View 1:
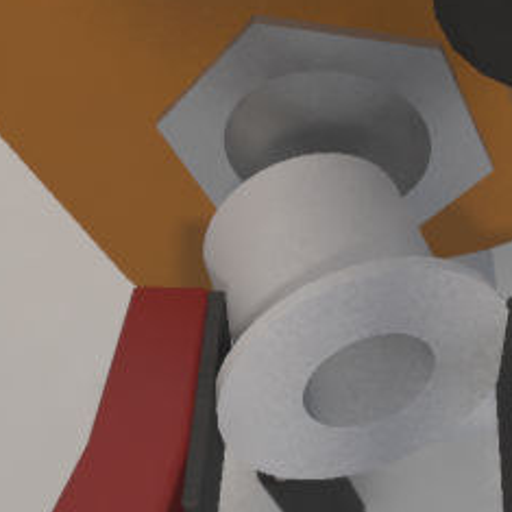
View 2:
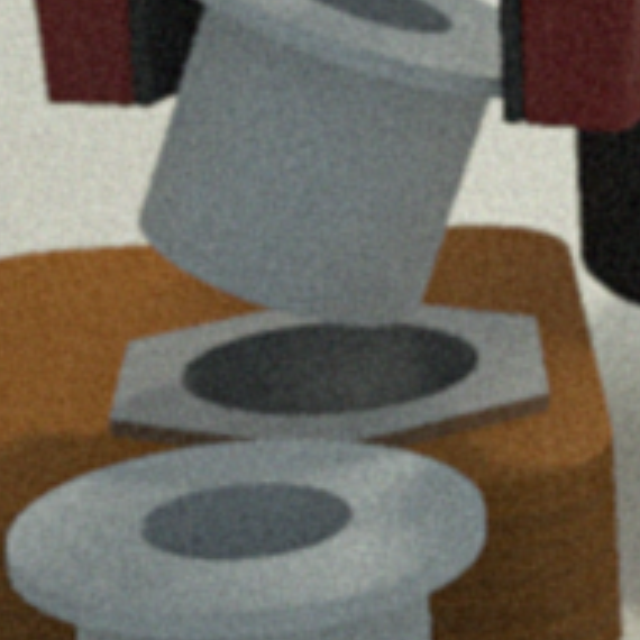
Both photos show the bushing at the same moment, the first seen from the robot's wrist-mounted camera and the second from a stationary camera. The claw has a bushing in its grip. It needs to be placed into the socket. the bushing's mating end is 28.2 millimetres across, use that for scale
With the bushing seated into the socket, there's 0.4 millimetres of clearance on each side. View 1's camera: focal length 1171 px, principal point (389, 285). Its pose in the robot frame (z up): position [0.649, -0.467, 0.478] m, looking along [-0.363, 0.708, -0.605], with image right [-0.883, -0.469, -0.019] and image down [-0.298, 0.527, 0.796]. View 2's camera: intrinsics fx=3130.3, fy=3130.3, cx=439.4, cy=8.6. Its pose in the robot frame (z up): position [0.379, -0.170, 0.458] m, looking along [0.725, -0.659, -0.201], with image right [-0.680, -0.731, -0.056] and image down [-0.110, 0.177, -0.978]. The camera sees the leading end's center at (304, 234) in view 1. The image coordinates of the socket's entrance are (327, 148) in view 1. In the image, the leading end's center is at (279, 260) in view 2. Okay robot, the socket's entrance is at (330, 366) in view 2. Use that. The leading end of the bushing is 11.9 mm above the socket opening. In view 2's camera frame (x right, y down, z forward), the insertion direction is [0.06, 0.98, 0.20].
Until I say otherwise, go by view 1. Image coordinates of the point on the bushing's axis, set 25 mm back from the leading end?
(364, 369)
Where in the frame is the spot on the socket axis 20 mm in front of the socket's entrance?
(319, 260)
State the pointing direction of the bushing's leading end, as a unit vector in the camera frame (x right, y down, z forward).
[-0.34, -0.69, 0.64]
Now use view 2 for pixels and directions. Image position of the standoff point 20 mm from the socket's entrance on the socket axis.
(317, 167)
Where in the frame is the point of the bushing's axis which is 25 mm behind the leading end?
(359, 19)
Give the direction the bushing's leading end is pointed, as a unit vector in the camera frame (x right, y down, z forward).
[-0.31, 0.92, 0.22]
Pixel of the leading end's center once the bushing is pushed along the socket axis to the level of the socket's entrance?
(287, 379)
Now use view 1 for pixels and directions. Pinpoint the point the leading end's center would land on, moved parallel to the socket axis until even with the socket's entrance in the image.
(310, 170)
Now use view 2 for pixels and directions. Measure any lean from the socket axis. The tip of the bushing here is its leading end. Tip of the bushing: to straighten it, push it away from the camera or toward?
Toward
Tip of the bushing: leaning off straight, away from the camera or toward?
Away
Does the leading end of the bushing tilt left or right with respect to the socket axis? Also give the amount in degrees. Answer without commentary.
Left, 21°
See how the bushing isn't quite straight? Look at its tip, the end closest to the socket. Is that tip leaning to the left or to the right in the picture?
Left
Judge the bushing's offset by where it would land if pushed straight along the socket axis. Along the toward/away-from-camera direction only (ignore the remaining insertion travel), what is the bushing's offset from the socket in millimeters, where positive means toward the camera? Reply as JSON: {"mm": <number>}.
{"mm": 3.1}
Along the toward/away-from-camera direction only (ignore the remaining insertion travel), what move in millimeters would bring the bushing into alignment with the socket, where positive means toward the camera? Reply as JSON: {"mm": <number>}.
{"mm": -3.1}
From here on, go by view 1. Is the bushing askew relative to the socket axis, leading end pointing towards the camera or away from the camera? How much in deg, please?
Away, 8°
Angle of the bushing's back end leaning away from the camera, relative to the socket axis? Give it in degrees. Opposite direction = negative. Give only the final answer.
-8
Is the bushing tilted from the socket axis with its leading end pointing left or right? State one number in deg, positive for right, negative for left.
-20
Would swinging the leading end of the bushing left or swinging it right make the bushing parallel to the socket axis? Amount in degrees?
Right, 20°
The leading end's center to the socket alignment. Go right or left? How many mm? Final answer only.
Right, 2.3 mm
